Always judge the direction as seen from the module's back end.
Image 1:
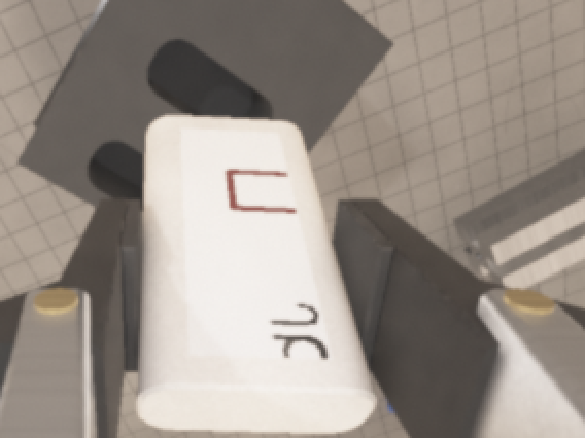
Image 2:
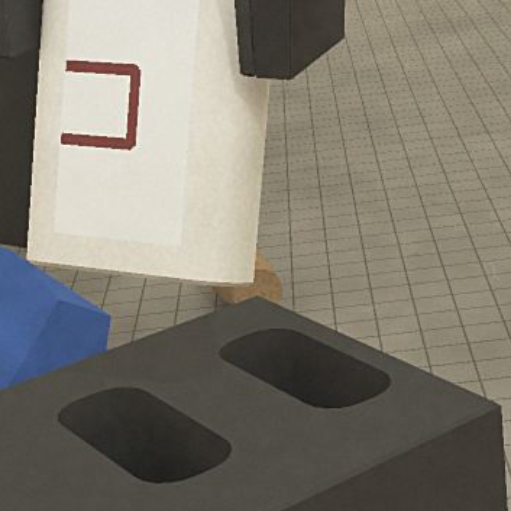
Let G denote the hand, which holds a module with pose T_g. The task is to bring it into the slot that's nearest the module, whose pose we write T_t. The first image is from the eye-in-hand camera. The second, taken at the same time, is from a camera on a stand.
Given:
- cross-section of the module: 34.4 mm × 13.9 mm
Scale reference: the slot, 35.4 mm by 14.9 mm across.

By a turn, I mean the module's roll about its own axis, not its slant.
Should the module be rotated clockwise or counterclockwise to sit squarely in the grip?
counterclockwise
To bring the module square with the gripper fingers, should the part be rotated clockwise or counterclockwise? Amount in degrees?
counterclockwise, 4°
